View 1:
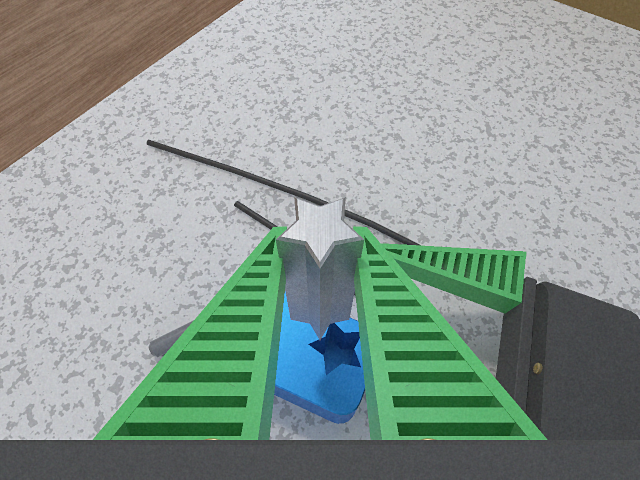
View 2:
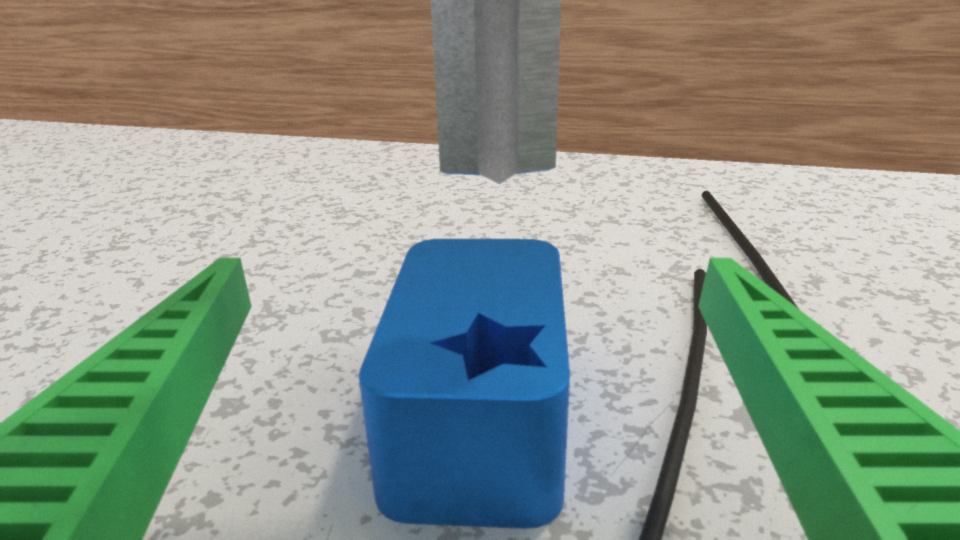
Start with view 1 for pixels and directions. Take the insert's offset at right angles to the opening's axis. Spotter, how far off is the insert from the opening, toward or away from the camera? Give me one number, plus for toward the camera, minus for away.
-4.2 mm
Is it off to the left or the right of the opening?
left
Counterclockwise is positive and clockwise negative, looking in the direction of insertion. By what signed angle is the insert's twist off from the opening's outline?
+24°
